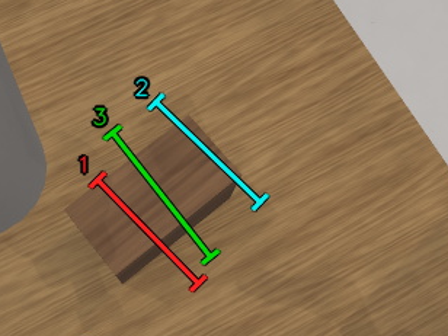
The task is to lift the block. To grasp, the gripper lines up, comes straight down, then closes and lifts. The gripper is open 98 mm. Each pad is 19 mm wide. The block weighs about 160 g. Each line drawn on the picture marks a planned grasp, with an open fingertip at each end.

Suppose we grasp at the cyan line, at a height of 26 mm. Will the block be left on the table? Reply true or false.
false
